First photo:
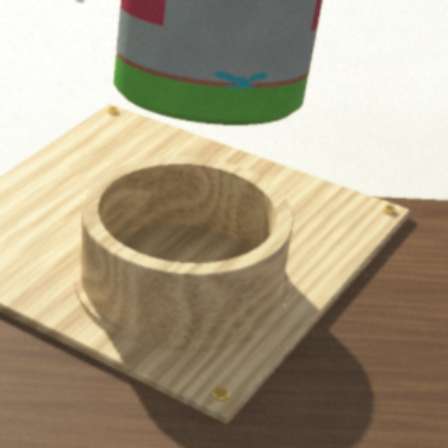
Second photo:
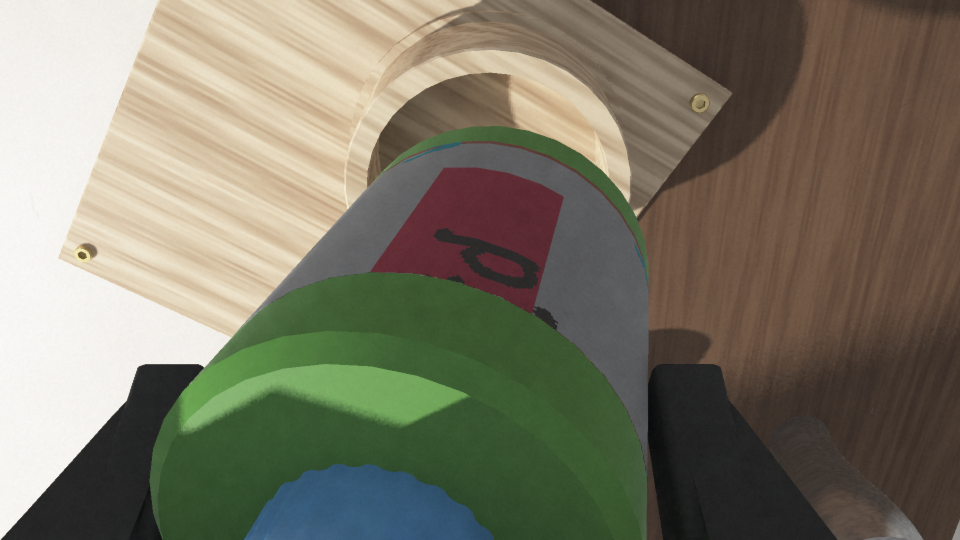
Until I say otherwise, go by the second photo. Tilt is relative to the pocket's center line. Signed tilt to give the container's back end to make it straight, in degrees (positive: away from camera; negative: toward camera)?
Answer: +3°
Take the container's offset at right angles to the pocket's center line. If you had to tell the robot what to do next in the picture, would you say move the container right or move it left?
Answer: I'd say move it left.
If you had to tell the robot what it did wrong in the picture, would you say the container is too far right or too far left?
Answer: I'd say it's too far right.
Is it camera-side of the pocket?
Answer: Yes.
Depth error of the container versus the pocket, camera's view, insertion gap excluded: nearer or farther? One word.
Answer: nearer
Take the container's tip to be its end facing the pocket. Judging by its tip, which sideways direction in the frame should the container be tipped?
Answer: Left
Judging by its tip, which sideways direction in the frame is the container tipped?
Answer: Right
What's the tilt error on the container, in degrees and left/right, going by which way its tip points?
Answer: 11° right
